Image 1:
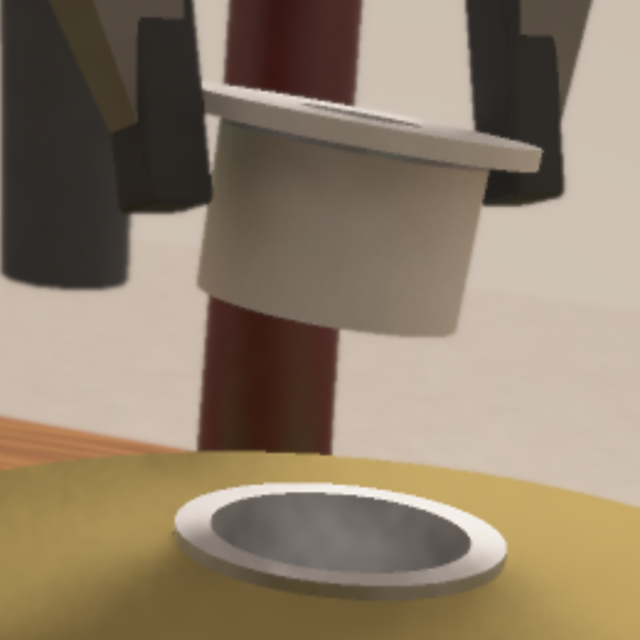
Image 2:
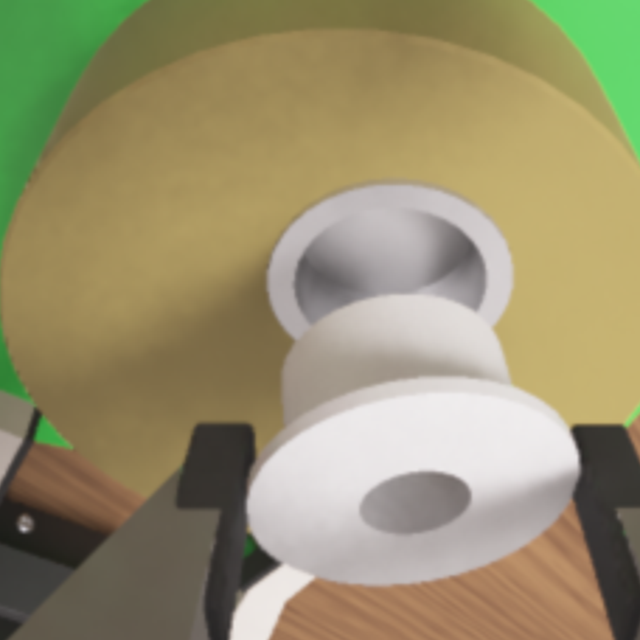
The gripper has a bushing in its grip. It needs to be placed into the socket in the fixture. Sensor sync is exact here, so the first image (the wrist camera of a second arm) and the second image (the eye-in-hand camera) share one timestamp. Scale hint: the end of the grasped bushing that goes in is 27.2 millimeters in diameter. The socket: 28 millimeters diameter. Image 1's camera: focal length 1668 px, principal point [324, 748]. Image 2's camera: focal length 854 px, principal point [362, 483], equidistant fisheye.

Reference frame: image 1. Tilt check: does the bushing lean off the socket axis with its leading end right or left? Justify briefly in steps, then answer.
Leading end at [327, 306]
10 mm back along its center line: [344, 205]
If it were straight, that would be at [335, 204]
The difference has a component of 8.9 px right
At about 9.94 px/mm, that's 8.9 / 9.94 = 0.9 mm
Its back end leans asin(0.9 / 10) = 5° that way, so its leading end points left
So: left
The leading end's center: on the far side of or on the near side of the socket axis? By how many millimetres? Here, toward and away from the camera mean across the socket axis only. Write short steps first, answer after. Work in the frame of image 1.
Image 1: leading end at [327, 306], socket at [341, 530]
Image 2: leading end at [392, 376], socket at [390, 286]
Let g be the gap along the axis, d the offset away from image 1's camera, and s the offset to the right in image 1
s ≈ -3.5 mm
In image 1 it looks 22.7 mm out along the axis: 0.96 g + 0.29 d = 22.7
In image 2 it looks 11.0 mm out along the axis: 0.65 g - 0.59 d + 0.48 s = 11.0
Solving: g = 22.6 mm, d = 3.4 mm
So: far side, 3.4 mm
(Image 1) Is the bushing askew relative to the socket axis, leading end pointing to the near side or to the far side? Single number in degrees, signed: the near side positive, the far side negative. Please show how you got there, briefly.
If it were straight, the bushing would be seen about 80° from end-on
It's seen about 82° from end-on
Its back end leans 82 - 80 = 2° to the far side, so its leading end points to the near side
So: 2
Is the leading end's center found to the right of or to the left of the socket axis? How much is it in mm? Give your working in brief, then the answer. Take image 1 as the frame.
Leading end at [327, 306], socket at [341, 530]
Gap along the axis ≈ 22.7 mm
Pushed straight in, it lands at [309, 517]
Its miss has a component of 32.6 px left
Scale that way ≈ 9.28 px/mm
Offset = 32.6 / 9.28 = 3.5 mm
So: left, 3.5 mm
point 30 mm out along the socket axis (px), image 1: [367, 240]
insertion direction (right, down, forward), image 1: [-0.08, 0.91, 0.41]
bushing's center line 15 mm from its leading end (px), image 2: [410, 476]
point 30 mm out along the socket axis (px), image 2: [402, 448]
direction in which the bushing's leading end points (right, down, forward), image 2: [-0.11, -0.82, 0.57]
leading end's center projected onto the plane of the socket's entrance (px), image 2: [385, 260]
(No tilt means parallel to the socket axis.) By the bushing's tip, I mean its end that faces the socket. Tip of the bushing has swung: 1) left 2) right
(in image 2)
1
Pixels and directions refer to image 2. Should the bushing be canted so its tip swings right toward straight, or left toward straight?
Right
